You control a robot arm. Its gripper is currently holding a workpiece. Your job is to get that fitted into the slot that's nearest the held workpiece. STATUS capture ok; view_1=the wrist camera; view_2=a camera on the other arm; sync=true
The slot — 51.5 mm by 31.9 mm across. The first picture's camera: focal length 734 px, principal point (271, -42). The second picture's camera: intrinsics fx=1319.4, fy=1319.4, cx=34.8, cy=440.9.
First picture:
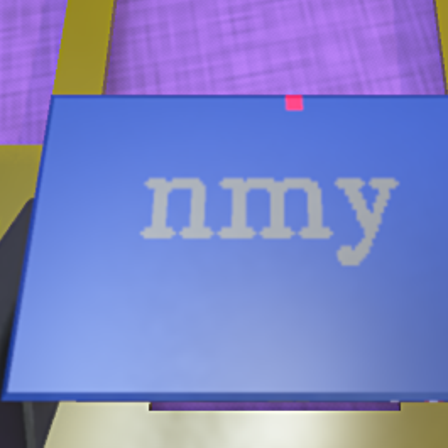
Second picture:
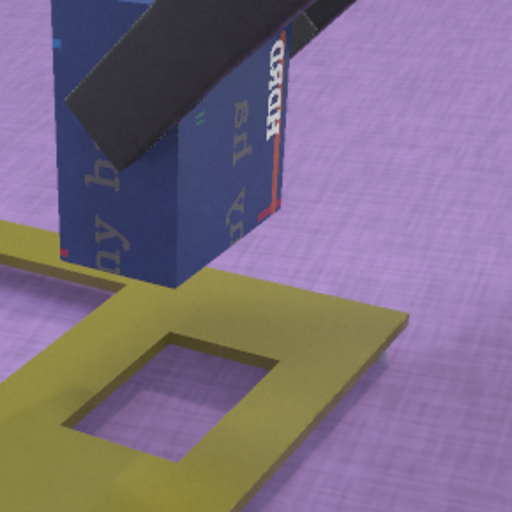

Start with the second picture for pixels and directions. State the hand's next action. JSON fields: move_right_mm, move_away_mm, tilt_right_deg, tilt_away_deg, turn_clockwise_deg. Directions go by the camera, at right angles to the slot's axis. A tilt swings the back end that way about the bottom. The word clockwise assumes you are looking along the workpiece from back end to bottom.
{"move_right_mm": -0.5, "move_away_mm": -0.2, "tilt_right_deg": -1, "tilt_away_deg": -1, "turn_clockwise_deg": 0}
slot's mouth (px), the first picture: (274, 323)
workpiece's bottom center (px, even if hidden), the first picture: (271, 301)
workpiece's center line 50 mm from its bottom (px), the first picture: (271, 246)
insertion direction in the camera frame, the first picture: [0.03, 0.52, 0.85]
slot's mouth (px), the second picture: (173, 392)
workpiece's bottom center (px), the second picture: (174, 235)
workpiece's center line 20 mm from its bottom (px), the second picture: (175, 150)
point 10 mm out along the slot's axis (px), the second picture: (172, 356)
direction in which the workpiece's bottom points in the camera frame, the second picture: [0.04, 0.84, 0.54]
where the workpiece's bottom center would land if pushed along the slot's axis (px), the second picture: (175, 391)
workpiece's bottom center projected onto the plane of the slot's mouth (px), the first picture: (276, 325)
